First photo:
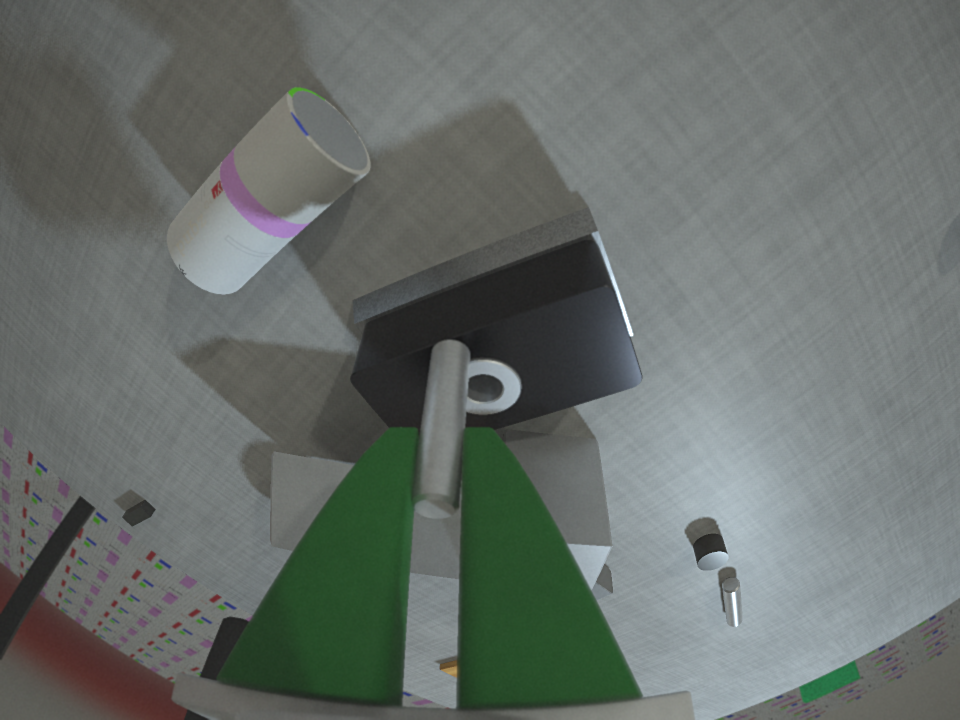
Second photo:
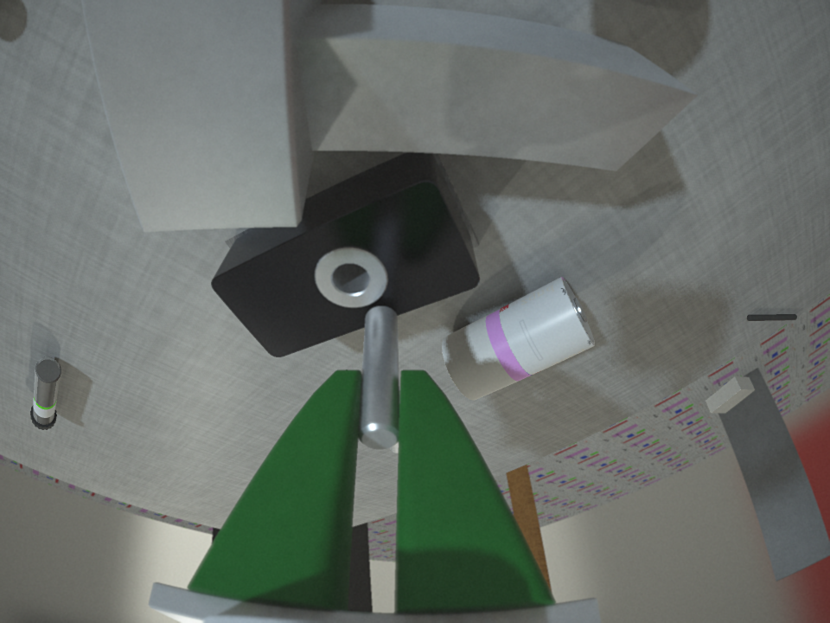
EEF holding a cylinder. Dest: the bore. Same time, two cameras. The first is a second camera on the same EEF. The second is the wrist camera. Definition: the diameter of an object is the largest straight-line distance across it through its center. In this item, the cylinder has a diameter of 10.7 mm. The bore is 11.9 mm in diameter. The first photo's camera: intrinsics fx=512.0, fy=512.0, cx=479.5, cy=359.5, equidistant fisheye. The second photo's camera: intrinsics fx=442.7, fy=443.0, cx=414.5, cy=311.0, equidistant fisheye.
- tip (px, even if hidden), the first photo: x=451, y=351
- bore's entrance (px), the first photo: x=483, y=389
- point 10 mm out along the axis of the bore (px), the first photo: x=483, y=414
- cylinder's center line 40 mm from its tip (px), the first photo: x=438, y=472
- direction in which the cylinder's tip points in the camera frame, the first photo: [0.04, -0.70, 0.71]
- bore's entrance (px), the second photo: x=350, y=279
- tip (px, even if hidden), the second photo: x=381, y=317
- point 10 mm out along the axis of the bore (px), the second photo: x=347, y=299
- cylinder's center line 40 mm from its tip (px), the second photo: x=379, y=410
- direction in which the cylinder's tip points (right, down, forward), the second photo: [-0.04, -0.61, 0.79]
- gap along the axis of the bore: 0.4 mm
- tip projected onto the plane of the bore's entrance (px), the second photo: x=381, y=316
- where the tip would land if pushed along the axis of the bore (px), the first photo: x=451, y=350

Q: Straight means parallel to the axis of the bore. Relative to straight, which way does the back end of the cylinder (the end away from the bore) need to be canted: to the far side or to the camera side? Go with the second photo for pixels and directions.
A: Far side

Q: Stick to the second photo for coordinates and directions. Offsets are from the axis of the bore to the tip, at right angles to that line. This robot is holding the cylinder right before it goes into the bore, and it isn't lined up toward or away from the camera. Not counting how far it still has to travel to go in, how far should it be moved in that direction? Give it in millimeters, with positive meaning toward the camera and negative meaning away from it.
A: +13.6 mm

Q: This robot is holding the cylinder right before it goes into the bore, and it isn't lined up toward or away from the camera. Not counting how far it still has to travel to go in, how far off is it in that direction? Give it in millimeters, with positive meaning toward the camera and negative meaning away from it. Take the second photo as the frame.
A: -13.6 mm

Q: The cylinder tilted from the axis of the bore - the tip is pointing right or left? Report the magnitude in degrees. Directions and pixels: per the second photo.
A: left, 1°
